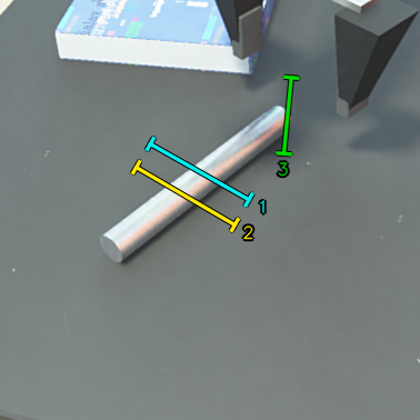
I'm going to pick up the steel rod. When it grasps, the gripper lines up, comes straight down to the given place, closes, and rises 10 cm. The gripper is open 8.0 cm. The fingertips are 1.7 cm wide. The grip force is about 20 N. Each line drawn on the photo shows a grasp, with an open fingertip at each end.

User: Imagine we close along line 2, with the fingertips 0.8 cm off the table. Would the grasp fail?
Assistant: No
